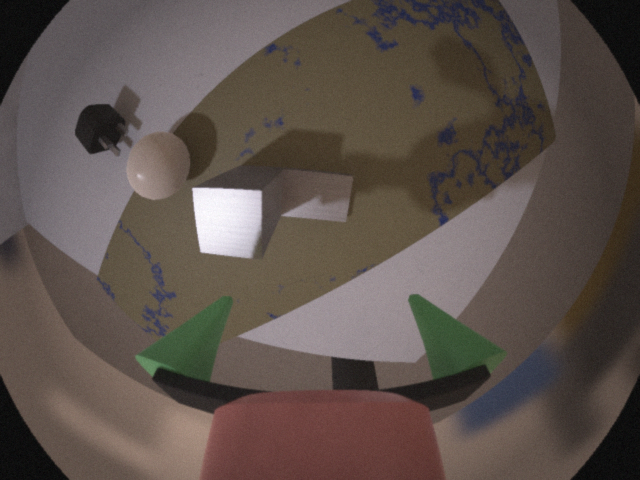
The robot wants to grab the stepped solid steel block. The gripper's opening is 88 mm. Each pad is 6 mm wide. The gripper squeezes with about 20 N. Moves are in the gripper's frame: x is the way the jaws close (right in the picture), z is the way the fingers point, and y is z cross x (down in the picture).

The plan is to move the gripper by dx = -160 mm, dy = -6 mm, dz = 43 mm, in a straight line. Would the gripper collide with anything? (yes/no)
no

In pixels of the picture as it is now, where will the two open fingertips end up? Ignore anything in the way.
[106, 246] and [166, 246]
